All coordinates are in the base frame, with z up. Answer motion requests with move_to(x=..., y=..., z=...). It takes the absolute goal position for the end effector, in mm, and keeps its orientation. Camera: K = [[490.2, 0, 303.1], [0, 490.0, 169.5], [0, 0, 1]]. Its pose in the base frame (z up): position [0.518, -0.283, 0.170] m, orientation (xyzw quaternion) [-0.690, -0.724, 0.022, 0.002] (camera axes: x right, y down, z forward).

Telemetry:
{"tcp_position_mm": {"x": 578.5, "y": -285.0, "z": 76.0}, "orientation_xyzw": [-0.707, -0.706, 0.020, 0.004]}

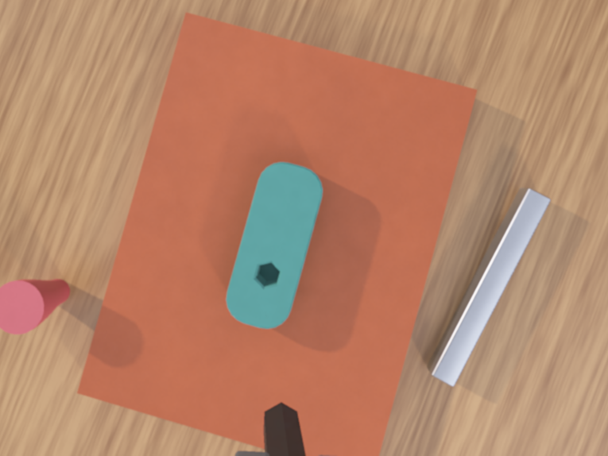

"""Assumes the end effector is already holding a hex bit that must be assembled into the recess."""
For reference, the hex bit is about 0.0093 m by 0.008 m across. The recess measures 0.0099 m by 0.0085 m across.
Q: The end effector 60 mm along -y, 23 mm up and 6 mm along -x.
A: move_to(x=572.5, y=-345.0, z=99.0)
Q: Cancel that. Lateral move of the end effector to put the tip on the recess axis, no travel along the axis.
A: move_to(x=556.6, y=-296.2, z=76.0)
